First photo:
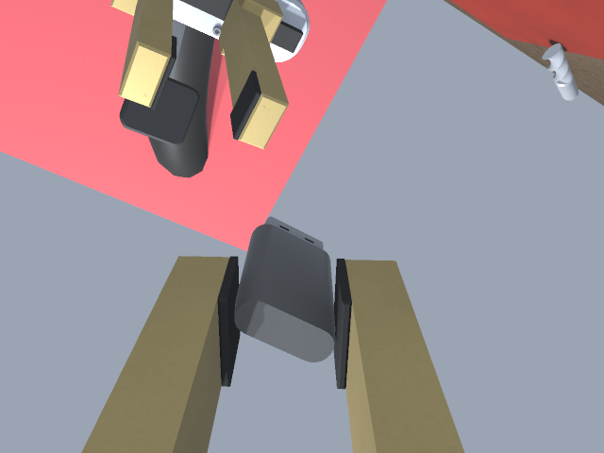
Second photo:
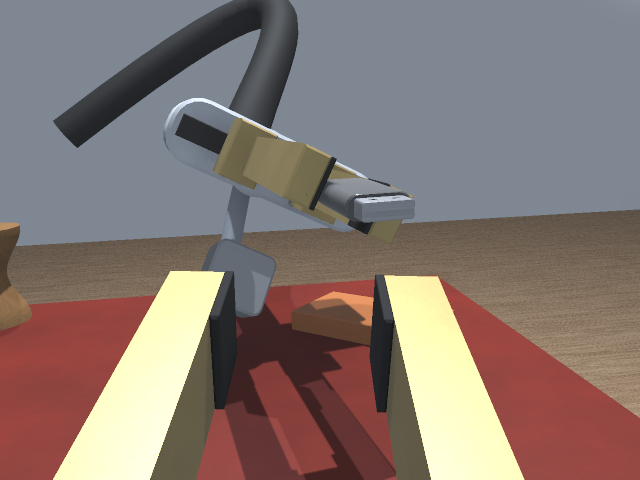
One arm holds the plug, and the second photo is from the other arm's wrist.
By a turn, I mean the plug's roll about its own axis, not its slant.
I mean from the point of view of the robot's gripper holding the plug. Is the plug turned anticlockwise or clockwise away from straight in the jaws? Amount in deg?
Clockwise, 27 degrees
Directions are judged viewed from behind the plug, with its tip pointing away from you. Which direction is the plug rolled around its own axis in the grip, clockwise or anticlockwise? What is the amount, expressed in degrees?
Clockwise, 27 degrees
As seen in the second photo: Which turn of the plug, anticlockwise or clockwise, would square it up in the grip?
Clockwise
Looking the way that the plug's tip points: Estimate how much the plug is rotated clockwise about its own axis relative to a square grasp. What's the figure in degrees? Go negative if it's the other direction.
27
